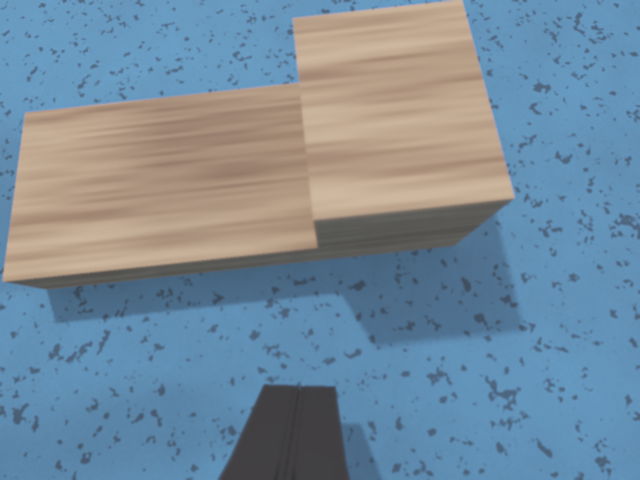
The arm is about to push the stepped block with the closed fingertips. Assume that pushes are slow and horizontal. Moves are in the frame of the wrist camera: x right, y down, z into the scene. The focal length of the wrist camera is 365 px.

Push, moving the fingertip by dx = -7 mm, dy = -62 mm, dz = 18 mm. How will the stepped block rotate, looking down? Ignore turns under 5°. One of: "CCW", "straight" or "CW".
straight

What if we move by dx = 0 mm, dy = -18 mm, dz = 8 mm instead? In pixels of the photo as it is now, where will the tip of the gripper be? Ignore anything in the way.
(301, 336)

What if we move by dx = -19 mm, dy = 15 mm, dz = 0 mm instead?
(229, 468)

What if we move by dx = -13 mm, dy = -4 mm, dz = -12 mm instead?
(242, 418)
